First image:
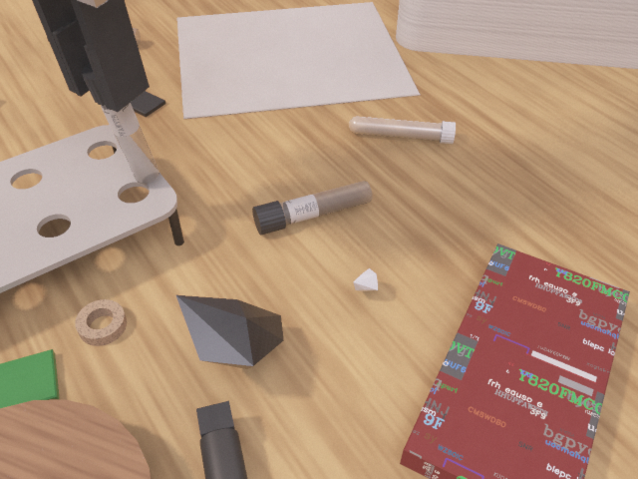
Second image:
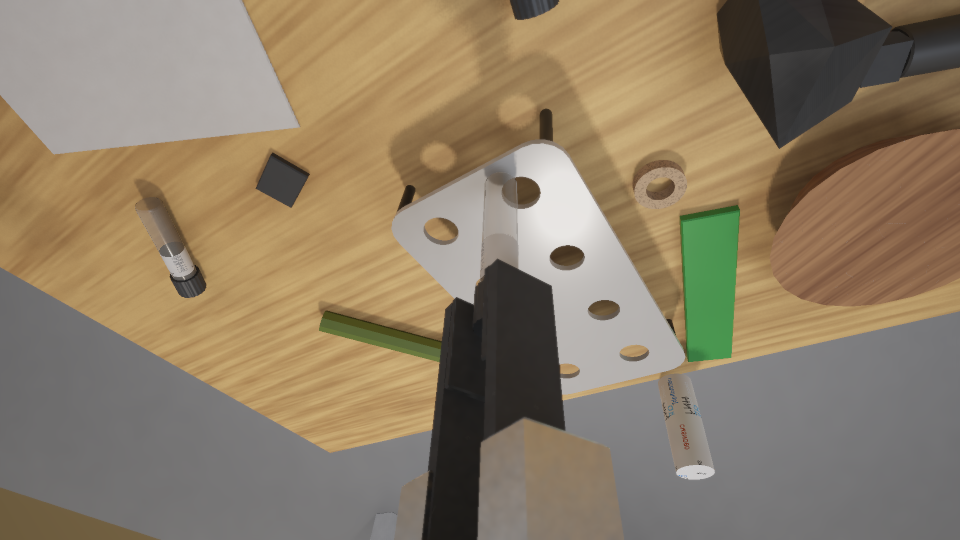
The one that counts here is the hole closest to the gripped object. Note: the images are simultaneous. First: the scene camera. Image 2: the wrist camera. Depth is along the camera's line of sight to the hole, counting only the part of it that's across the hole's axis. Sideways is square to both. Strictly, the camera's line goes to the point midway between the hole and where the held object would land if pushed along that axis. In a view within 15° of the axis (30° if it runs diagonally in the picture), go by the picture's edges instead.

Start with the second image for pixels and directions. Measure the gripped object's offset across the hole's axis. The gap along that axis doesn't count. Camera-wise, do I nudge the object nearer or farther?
farther

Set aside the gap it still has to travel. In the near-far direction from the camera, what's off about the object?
It's too near the camera.

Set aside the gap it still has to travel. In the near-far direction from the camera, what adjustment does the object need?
Move it farther from the camera.

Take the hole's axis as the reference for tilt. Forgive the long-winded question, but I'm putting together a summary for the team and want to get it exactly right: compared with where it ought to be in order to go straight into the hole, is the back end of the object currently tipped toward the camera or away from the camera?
Away

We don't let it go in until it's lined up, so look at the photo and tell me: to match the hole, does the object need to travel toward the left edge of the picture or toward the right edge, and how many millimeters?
Toward the right edge, 8.0 mm

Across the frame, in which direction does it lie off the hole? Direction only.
left

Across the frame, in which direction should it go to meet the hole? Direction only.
right

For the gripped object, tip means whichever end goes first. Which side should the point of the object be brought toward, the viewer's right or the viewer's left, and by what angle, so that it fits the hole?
The viewer's right, 3°
